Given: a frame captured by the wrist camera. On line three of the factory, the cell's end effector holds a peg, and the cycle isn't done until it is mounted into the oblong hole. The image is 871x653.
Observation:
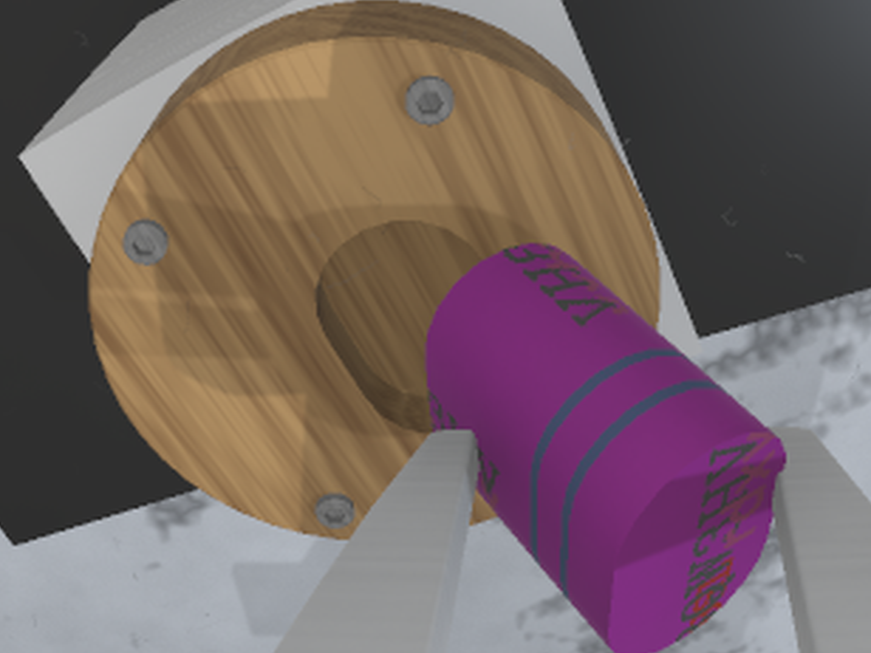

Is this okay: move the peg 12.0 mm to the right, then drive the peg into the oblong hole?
No. That move goes the wrong way. Tilt the peg's back end 26 degrees to the left and 10 degrees toward the viewer, pivoting on its leading end. Roll it 20 degrees anticlockwise, as seen from its back end. Shift the peg 12.0 mm to the left. Then slide it straight in.
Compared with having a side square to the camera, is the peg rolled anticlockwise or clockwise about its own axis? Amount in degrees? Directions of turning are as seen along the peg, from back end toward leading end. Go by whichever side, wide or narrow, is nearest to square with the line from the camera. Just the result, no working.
31 degrees clockwise
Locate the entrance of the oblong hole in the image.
[423, 334]
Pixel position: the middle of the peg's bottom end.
[507, 357]
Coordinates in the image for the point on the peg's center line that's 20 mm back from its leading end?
[587, 440]
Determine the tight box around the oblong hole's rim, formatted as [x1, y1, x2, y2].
[316, 221, 526, 433]
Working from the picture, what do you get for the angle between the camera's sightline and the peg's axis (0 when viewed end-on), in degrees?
50
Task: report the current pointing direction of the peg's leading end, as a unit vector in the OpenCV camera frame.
[-0.59, -0.57, 0.56]
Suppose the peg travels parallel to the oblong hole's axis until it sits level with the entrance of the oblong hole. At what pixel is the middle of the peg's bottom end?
[501, 327]
